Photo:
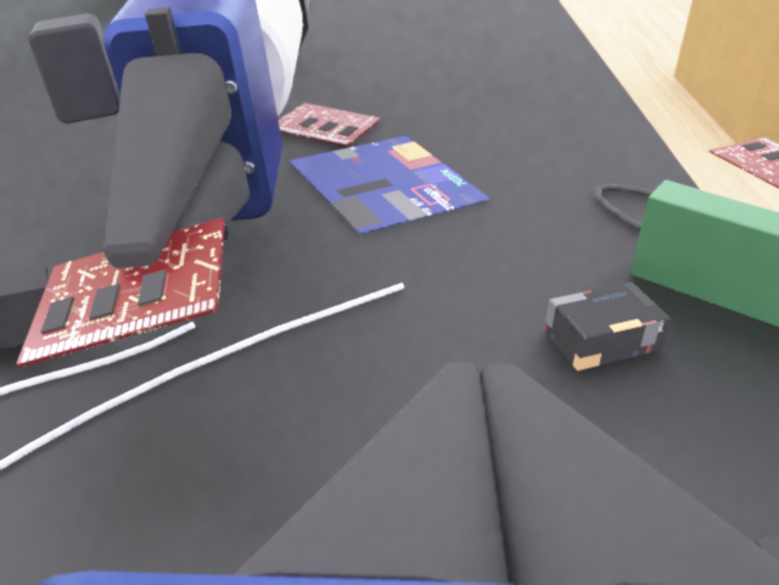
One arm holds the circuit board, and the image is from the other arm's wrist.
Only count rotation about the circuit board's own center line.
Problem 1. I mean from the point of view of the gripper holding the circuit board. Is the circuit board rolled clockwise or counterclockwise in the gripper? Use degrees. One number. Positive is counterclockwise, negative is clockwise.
-10
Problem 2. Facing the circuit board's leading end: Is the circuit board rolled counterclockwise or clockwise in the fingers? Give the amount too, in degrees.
10 degrees counterclockwise
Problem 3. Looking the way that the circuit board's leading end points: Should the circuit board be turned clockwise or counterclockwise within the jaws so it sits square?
Counterclockwise
